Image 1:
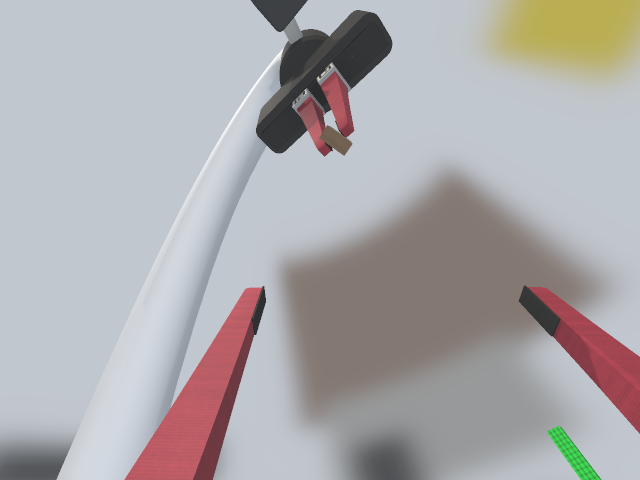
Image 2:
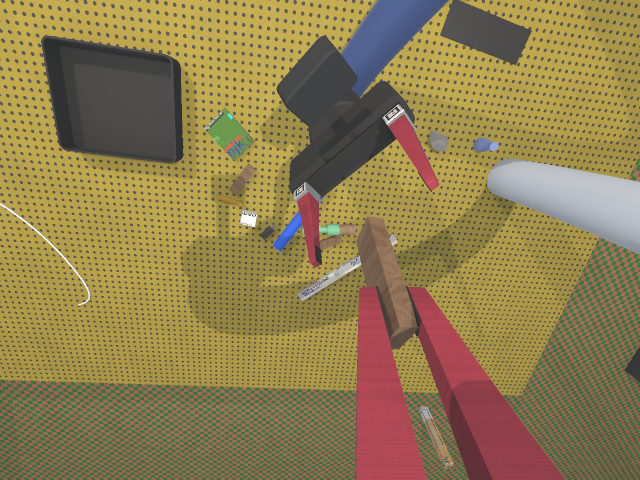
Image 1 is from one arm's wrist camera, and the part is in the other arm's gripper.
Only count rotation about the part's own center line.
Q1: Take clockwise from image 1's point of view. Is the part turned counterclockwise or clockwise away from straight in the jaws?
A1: Counterclockwise
